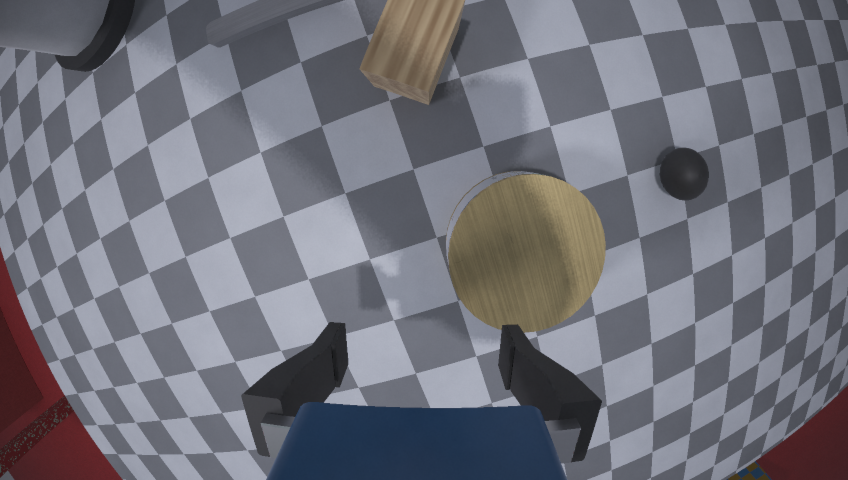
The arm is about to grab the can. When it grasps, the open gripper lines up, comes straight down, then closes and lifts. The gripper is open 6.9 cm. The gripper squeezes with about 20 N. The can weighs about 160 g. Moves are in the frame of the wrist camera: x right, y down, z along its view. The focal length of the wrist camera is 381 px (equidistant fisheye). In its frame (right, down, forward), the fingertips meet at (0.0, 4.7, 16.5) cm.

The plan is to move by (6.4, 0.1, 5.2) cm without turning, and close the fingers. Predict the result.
A finger catches its edge, and pushes it aside.

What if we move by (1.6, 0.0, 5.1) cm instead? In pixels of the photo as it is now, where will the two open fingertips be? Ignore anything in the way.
(391, 320) and (509, 321)

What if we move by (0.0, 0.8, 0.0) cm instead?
(347, 360) and (499, 362)

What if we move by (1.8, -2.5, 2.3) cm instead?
(390, 284) and (526, 284)

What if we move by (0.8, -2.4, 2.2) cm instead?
(369, 286) and (507, 287)

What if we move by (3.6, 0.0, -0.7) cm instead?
(425, 349) and (578, 345)

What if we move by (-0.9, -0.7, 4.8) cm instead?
(347, 309) and (468, 311)

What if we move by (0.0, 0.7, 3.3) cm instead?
(359, 340) and (487, 342)
